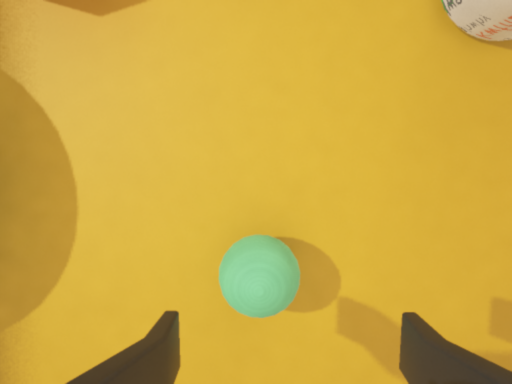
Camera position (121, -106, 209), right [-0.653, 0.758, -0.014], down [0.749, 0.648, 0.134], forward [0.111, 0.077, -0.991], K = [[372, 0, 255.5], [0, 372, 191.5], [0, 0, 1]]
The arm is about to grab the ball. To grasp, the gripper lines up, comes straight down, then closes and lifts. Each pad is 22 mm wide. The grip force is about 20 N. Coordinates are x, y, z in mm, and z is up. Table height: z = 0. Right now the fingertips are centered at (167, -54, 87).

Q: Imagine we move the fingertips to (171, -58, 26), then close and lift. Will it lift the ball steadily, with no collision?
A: Yes.

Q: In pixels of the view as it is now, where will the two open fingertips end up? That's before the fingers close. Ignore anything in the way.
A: (194, 278) and (344, 279)

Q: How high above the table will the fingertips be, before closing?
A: 26 mm
